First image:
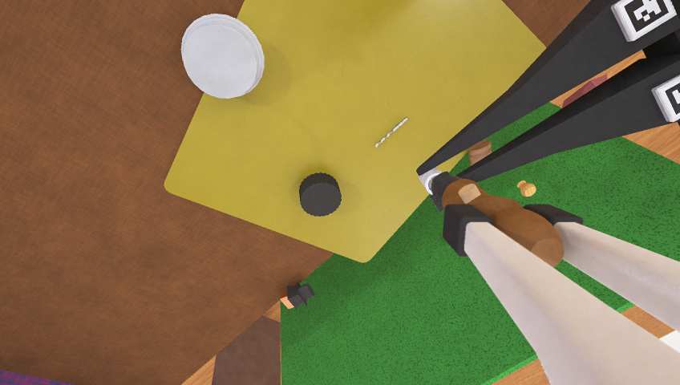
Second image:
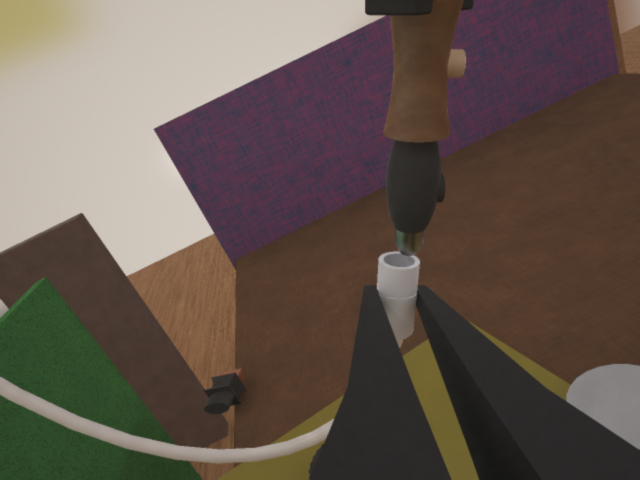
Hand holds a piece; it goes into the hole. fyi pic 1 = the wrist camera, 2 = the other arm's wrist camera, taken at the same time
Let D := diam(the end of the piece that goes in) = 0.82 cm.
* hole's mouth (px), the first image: [437, 184]
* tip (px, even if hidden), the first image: [435, 181]
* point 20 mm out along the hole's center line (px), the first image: [446, 194]
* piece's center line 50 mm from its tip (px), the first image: [478, 209]
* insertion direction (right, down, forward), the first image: [0.09, -0.26, 0.96]
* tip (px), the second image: [408, 251]
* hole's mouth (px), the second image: [399, 260]
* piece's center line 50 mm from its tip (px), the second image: [420, 73]
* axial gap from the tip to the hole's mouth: 2.8 mm
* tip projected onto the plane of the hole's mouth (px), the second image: [407, 260]
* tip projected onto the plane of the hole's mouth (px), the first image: [434, 180]
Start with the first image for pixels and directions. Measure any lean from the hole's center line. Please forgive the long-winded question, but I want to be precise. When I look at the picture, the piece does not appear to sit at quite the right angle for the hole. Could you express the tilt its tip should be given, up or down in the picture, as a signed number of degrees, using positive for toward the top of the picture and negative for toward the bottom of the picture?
+1.7°
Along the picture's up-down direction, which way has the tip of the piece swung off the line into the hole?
Downward
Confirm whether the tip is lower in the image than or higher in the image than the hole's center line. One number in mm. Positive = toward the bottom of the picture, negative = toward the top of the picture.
-2.0
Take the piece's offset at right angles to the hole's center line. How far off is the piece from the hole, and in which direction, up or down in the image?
2.0 mm up
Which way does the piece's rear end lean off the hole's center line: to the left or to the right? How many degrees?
right, 5.9°
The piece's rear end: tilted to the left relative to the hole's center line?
no
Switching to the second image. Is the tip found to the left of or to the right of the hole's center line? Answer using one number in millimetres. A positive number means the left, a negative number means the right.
-2.5
